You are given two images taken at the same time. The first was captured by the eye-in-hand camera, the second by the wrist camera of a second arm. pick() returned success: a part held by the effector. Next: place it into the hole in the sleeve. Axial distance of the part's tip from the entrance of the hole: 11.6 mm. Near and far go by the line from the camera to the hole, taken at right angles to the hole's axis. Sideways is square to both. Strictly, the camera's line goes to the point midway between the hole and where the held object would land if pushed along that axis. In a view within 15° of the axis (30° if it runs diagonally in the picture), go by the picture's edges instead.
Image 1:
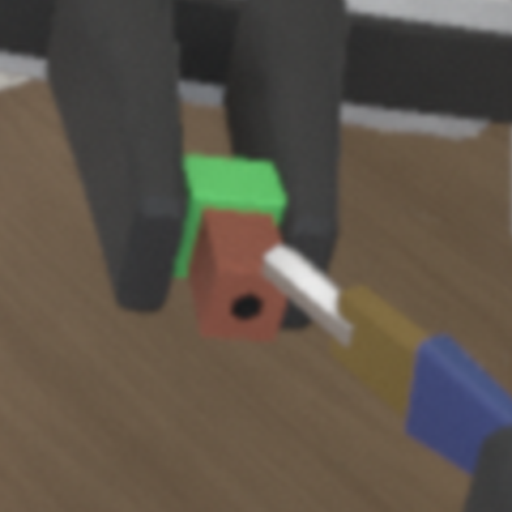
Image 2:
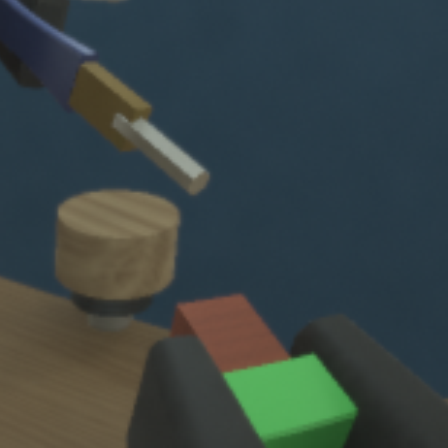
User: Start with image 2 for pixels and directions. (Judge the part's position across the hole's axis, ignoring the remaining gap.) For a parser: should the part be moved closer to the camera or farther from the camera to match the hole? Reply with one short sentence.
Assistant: It should be moved farther from the camera.

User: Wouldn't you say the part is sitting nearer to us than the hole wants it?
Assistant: Yes

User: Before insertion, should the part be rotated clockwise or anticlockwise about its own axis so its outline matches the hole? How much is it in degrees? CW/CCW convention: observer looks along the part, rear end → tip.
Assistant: Unclear from this view: probably between 23.0° clockwise and 8.0° anticlockwise. A closer look or another angle would help.

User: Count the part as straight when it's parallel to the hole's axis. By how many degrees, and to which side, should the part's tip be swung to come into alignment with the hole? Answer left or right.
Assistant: 8.2 degrees, left

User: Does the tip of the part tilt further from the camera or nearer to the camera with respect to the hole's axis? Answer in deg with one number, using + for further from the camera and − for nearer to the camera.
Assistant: 18.1

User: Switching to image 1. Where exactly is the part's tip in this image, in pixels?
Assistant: x=277, y=262

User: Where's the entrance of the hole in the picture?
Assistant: x=247, y=307

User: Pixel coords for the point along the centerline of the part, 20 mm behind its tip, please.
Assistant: x=391, y=356

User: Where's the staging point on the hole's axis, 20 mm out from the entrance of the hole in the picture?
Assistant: x=278, y=421

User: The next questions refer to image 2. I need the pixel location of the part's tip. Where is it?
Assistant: x=199, y=182

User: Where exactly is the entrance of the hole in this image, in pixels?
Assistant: x=202, y=329

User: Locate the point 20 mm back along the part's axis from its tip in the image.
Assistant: x=104, y=102

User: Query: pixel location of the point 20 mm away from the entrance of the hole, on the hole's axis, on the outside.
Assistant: x=142, y=241

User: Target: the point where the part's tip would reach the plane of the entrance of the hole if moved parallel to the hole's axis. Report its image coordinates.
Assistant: x=241, y=231

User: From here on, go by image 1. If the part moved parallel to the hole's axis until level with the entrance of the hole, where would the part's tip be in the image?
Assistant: x=257, y=202
